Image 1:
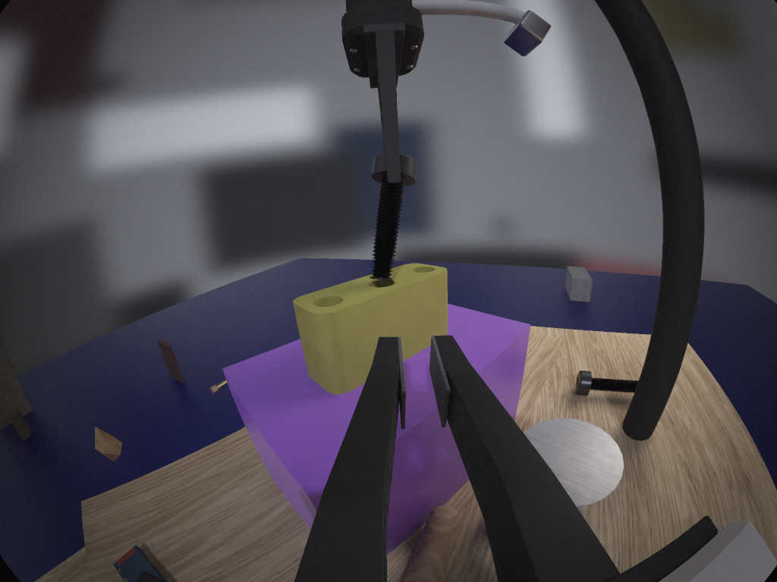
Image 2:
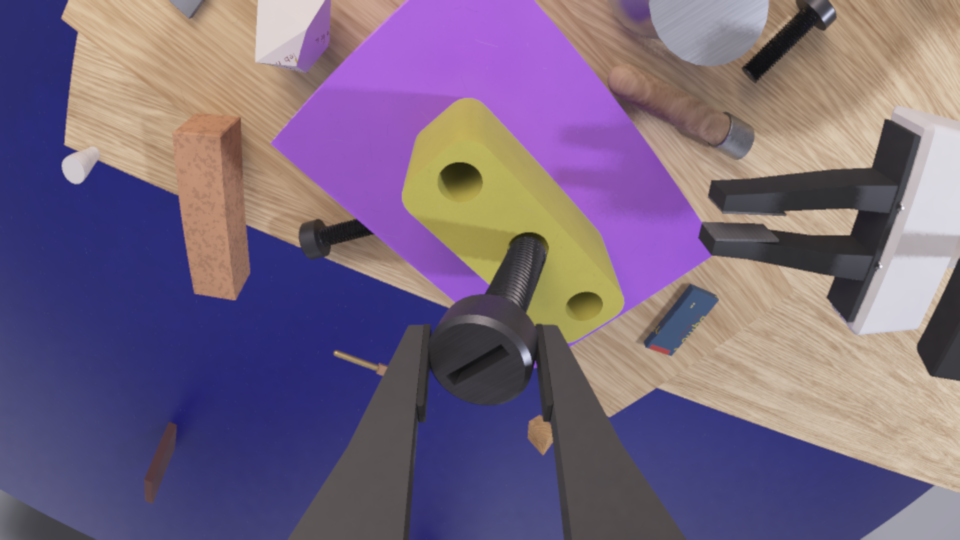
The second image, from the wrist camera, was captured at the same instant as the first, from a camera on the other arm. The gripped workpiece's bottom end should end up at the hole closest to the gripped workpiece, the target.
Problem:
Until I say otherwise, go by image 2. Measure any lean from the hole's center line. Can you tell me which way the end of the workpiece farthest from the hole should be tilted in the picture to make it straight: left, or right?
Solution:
Right
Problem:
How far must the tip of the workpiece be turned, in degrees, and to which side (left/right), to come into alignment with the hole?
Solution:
13 degrees, left
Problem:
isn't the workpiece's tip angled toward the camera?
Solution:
no
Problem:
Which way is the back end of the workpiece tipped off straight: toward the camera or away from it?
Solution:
The back end is tipped toward the camera.
